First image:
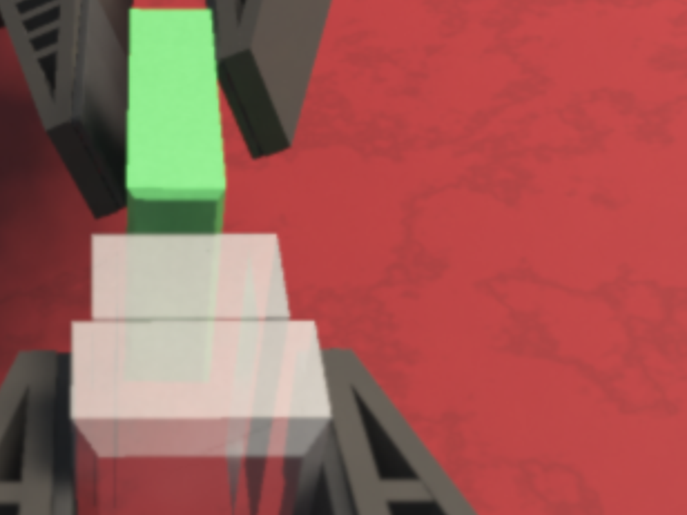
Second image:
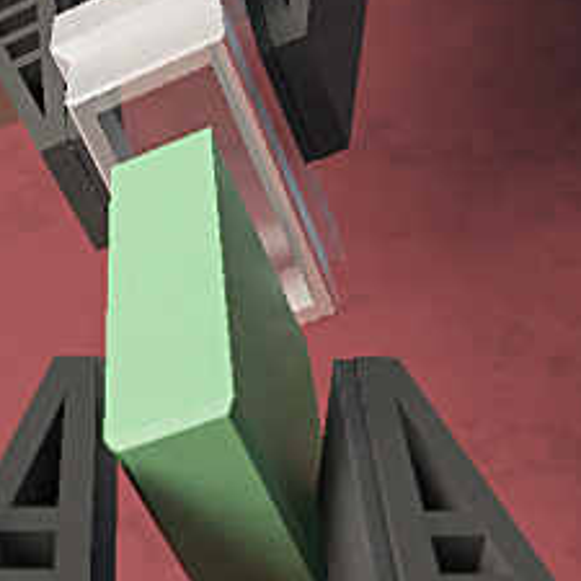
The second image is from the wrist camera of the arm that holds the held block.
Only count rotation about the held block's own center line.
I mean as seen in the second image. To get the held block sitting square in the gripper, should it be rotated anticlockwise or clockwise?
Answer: Clockwise
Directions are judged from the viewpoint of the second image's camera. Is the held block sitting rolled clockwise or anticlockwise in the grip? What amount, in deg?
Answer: Anticlockwise, 25°
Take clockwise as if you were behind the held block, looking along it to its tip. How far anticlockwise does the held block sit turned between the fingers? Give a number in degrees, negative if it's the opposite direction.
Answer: 25
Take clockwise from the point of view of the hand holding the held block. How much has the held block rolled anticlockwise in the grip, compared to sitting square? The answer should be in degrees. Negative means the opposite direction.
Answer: 25
